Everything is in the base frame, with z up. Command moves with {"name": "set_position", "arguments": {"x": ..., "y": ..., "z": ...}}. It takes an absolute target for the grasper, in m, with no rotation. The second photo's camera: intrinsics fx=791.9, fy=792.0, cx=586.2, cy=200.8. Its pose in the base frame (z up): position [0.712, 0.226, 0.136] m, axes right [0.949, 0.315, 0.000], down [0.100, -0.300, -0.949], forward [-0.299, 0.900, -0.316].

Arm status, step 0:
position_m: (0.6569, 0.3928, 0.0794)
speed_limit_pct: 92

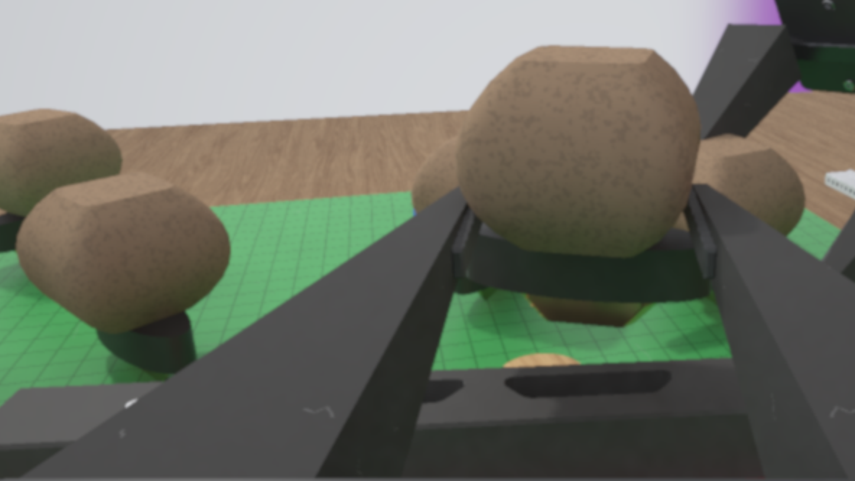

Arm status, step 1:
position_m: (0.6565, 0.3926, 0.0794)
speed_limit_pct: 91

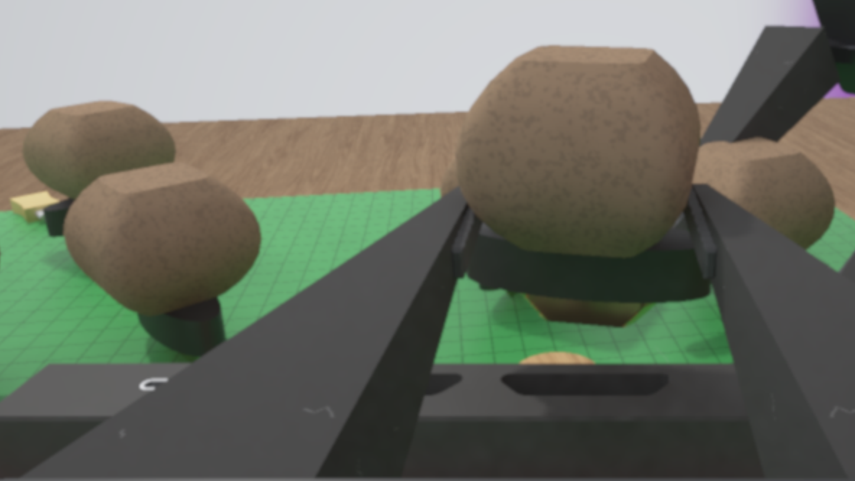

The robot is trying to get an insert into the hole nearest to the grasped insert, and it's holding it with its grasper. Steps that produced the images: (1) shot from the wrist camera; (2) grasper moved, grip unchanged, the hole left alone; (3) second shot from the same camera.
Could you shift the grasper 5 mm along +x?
{"name": "set_position", "arguments": {"x": 0.6615, "y": 0.3926, "z": 0.0794}}
